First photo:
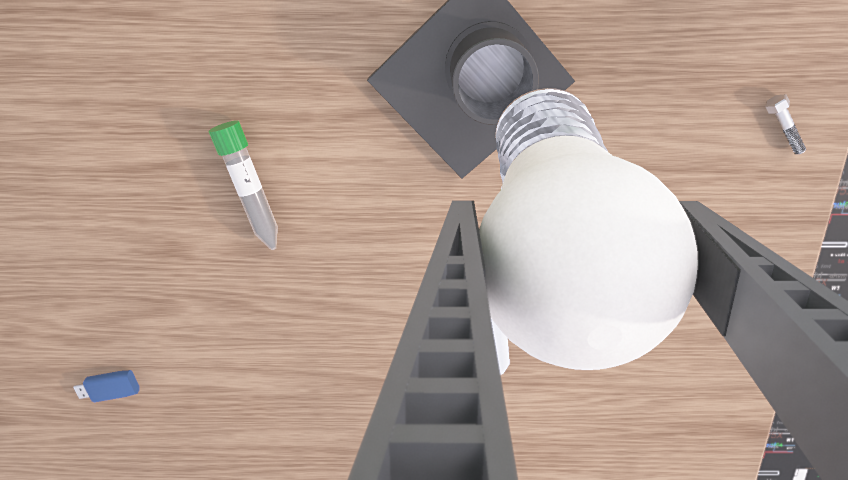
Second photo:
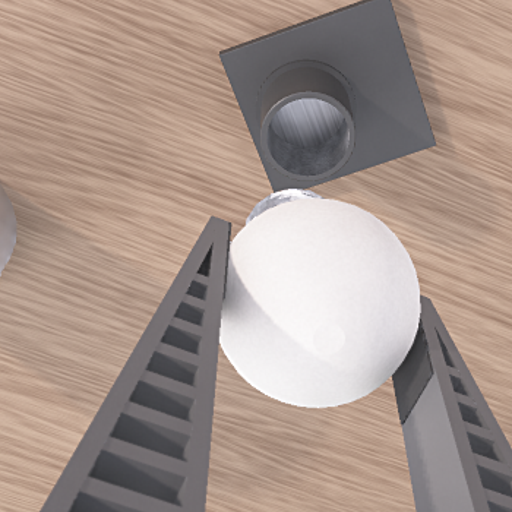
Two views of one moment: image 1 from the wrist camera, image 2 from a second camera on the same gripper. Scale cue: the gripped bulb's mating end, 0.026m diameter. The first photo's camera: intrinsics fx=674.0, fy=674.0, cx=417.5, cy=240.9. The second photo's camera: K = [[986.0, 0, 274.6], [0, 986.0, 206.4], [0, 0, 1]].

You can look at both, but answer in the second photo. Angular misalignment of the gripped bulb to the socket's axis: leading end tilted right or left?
left

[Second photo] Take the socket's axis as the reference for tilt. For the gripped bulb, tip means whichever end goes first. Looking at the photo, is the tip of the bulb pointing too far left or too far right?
It's pointing too far left.

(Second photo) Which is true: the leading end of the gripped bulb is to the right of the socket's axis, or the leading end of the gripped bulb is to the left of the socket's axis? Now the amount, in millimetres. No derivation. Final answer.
left, 6.3 mm

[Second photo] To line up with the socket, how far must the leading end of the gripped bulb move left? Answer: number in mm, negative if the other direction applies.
-6.3

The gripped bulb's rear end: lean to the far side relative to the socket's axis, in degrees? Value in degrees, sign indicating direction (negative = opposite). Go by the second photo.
-11

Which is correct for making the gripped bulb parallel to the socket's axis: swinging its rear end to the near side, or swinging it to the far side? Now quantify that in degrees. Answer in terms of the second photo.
far side, 11°
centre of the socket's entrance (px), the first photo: (495, 83)
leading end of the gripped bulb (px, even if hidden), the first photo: (542, 131)
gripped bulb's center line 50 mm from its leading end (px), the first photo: (578, 249)
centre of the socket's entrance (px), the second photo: (308, 137)
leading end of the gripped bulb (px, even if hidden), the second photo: (292, 235)
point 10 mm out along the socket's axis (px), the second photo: (309, 149)
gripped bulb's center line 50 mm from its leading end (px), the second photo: (313, 296)
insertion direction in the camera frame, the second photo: [0.00, -0.42, 0.91]
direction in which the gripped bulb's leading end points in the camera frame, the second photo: [-0.07, -0.23, 0.97]
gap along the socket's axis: 70.4 mm
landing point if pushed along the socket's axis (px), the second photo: (288, 137)
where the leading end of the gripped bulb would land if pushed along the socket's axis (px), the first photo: (512, 76)
